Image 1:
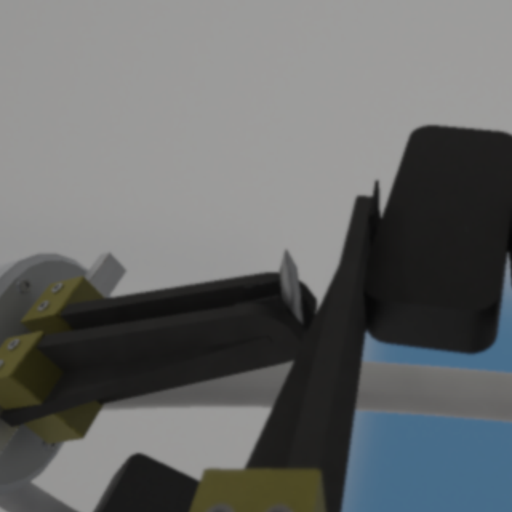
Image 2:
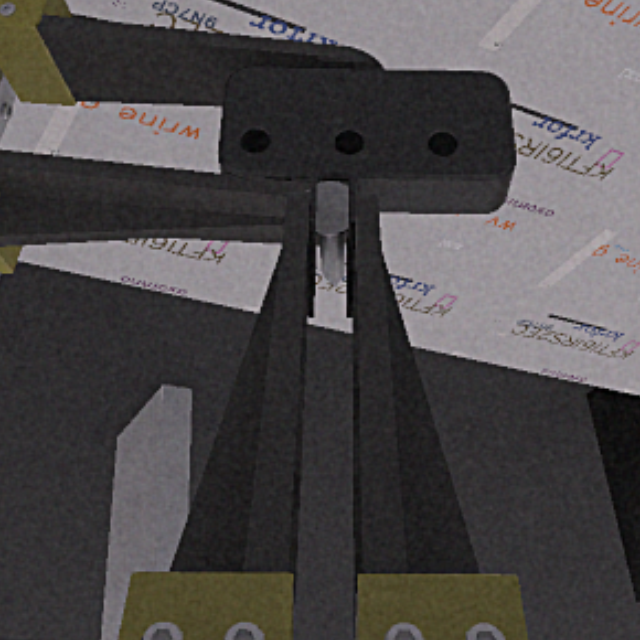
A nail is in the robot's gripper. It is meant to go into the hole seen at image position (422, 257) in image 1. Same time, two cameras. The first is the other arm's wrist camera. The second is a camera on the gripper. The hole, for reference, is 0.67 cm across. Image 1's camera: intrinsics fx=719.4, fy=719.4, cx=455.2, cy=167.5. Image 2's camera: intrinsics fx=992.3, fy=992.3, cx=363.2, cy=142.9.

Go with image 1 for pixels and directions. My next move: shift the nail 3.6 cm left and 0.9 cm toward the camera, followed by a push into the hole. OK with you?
No. That move goes the wrong way. Swing the nail's rear end 3° right, pivoting on its tip. Shift the nail 3.6 cm right and 0.9 cm toward the camera. Then guide it straight in.
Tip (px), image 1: (286, 249)
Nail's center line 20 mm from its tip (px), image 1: (292, 301)
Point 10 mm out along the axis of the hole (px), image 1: (423, 283)
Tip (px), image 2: (334, 285)
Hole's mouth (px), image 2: (349, 141)
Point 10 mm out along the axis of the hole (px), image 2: (349, 115)
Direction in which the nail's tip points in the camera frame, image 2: [0.00, 0.53, 0.85]
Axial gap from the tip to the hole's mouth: 0.0 cm
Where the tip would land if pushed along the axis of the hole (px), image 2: (334, 285)
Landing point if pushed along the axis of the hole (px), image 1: (286, 249)
